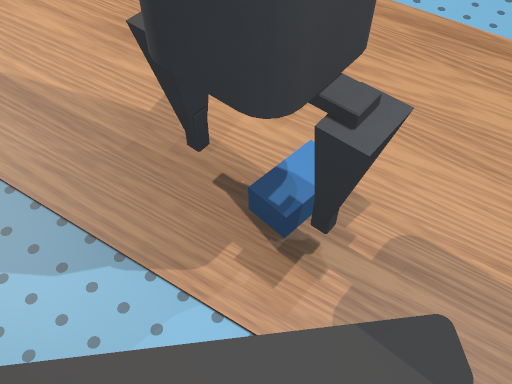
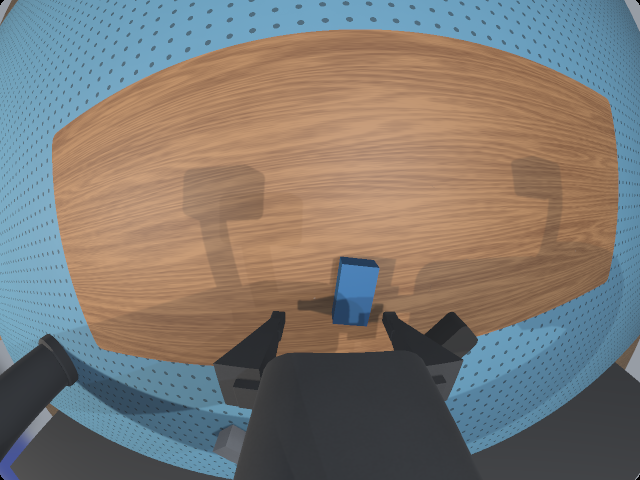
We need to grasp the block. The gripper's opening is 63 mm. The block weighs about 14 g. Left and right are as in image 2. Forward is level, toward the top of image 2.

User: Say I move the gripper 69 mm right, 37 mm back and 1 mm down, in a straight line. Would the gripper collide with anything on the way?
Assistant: Yes
